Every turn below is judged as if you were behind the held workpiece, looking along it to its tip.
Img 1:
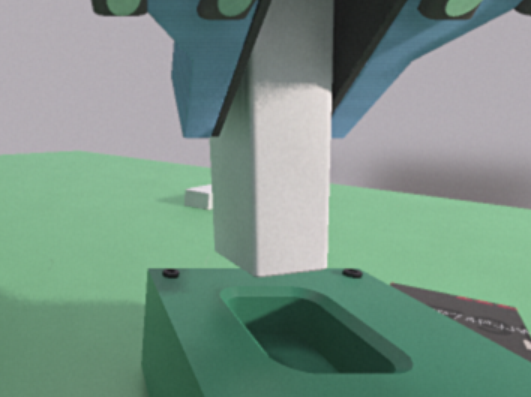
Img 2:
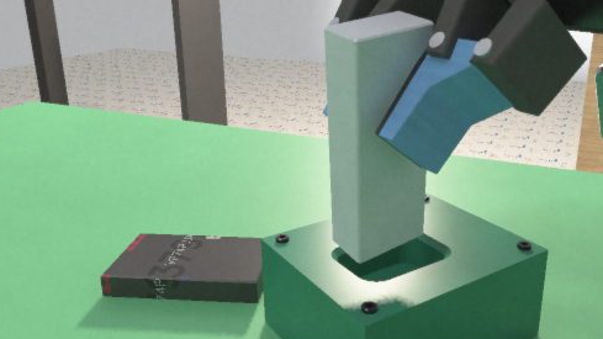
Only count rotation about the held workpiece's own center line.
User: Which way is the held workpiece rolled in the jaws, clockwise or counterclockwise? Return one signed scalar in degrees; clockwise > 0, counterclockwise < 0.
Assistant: 0
